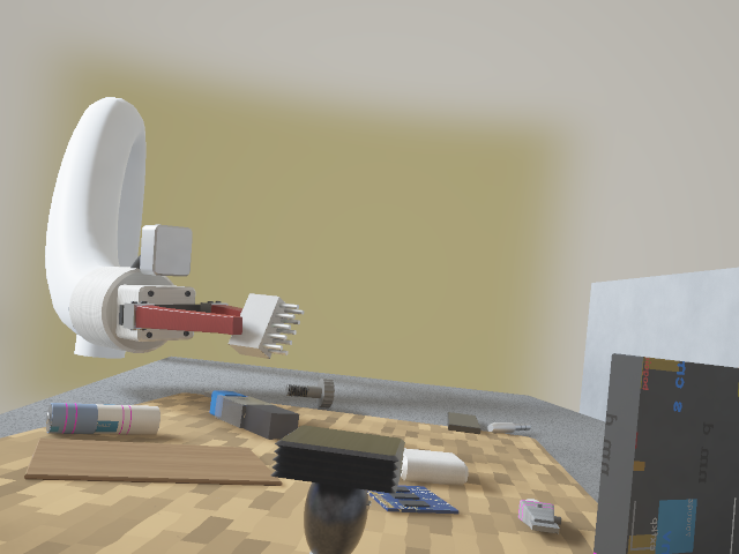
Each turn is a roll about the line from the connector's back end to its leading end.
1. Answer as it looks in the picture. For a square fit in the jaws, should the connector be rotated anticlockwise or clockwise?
anticlockwise
